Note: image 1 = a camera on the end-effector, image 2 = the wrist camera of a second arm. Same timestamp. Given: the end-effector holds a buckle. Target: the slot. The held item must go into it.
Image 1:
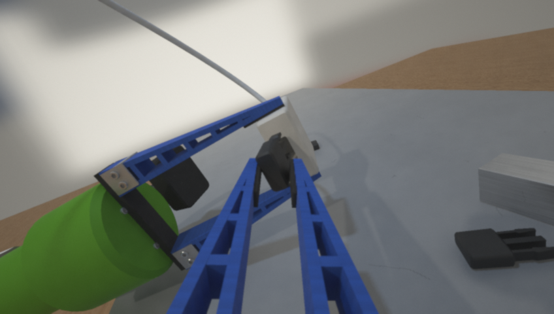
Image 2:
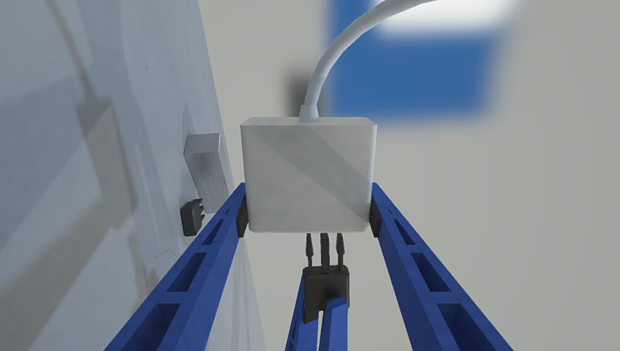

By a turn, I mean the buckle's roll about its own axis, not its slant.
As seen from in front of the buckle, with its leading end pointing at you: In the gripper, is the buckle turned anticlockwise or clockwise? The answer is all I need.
clockwise
